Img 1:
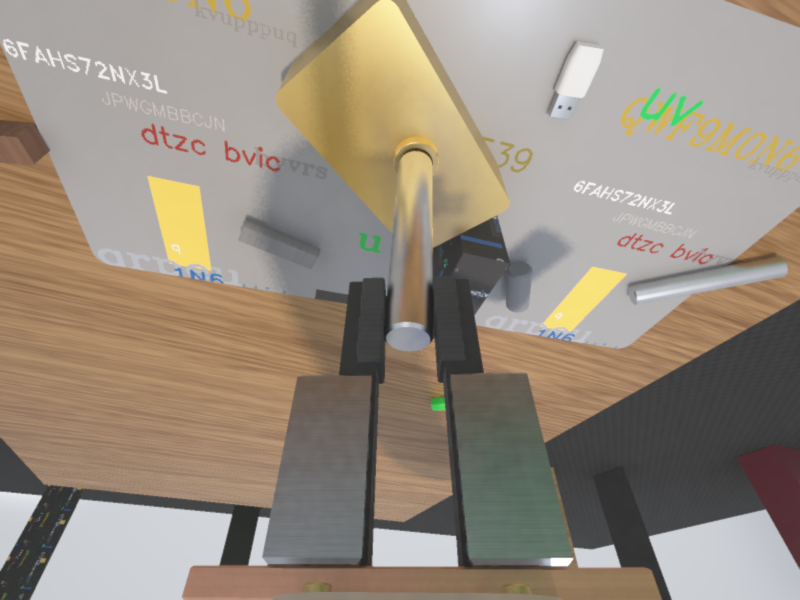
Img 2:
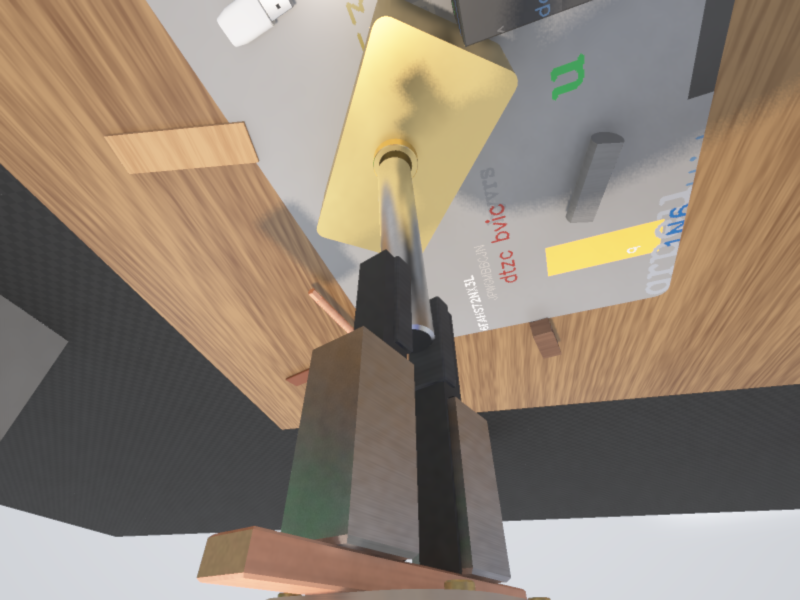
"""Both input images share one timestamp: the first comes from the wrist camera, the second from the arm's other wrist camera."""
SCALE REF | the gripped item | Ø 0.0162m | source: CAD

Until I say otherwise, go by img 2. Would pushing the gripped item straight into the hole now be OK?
No. Swing the gripped item's back end 3° to the left, pivoting on its tip. Shift the gripped item 0.7 mm to the right and 1.1 mm nearer to the camera. Then push it straight in.
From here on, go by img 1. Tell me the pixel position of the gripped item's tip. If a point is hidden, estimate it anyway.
[415, 165]
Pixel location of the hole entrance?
[416, 164]
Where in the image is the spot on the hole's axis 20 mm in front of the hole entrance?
[417, 186]
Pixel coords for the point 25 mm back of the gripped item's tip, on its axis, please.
[414, 197]
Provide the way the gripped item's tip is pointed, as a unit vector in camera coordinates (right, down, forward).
[0.06, -0.77, 0.63]
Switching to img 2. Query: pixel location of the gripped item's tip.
[394, 171]
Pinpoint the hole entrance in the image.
[395, 166]
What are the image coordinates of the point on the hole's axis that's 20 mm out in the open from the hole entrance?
[395, 188]
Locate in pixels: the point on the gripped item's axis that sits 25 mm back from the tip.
[396, 202]
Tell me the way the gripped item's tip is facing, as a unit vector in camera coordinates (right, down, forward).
[-0.05, -0.76, 0.65]
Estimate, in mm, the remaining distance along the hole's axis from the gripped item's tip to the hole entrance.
3.4 mm
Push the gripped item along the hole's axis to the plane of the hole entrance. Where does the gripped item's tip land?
[394, 168]
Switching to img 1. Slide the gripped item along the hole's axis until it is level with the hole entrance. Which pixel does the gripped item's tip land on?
[415, 161]
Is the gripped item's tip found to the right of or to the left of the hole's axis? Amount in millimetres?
left, 0.4 mm
